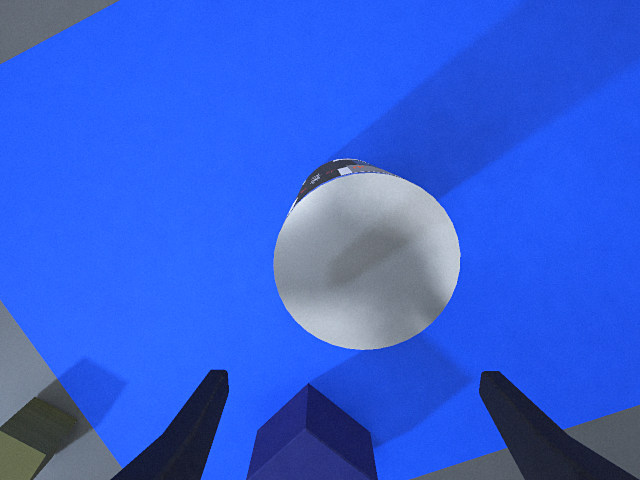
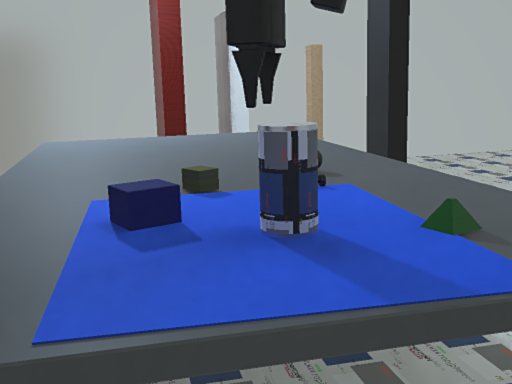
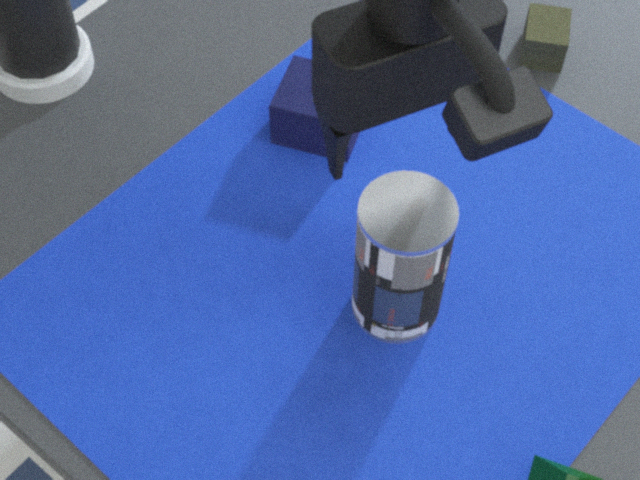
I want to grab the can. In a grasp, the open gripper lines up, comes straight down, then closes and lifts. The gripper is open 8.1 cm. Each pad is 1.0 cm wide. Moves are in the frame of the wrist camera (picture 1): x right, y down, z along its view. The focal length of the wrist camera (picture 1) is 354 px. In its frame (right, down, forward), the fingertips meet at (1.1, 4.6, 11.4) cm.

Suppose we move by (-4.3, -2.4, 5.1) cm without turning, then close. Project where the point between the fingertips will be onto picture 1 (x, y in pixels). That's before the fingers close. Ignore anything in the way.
(250, 286)

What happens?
A finger hits the can on the way in.

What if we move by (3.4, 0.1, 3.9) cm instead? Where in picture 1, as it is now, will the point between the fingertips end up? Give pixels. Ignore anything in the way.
(424, 348)

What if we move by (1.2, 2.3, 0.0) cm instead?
(391, 453)

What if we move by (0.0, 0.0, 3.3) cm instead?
(346, 350)

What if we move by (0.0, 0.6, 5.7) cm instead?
(341, 345)
